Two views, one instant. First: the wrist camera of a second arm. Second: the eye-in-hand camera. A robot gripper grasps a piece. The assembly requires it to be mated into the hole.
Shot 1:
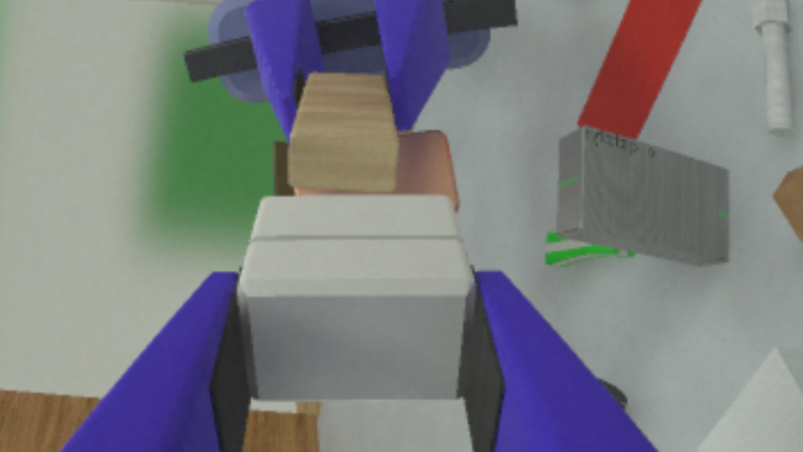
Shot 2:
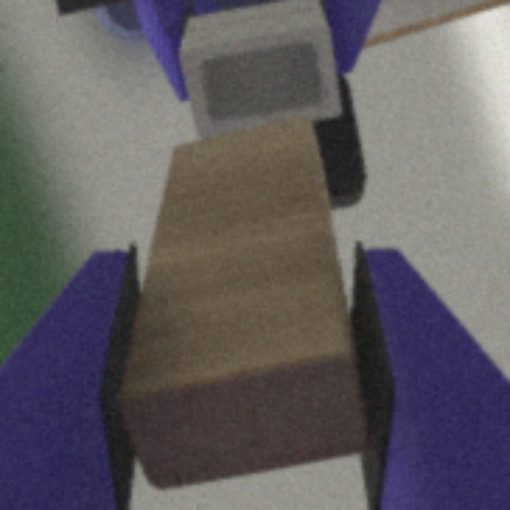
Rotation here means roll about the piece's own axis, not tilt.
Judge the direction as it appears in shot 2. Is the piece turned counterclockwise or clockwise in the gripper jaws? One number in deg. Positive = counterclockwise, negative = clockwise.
+14
